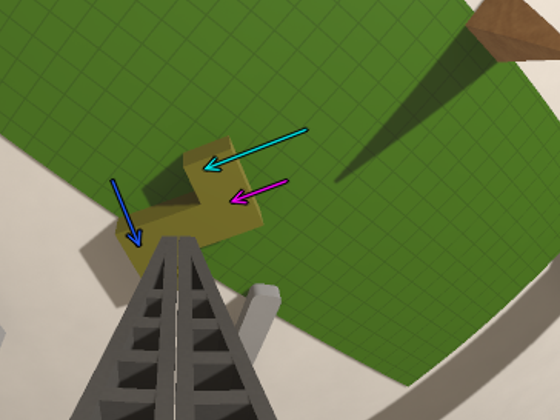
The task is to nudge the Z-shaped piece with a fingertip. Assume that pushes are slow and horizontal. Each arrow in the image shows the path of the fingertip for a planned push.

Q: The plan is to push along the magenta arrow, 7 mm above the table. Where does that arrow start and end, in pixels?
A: From (286, 180) to (232, 201)

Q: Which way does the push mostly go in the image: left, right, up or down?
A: left

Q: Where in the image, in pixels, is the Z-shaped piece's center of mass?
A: (188, 222)

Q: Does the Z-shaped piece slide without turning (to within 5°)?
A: Yes.
